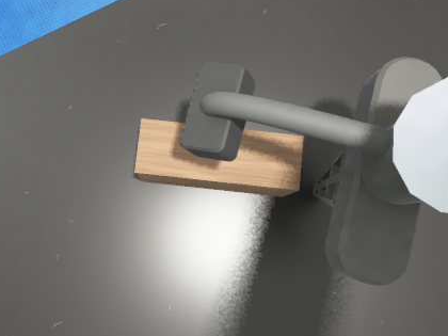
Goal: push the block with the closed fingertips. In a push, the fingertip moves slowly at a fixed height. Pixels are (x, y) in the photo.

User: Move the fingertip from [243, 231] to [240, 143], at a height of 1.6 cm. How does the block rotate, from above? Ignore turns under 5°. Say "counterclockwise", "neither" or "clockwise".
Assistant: counterclockwise
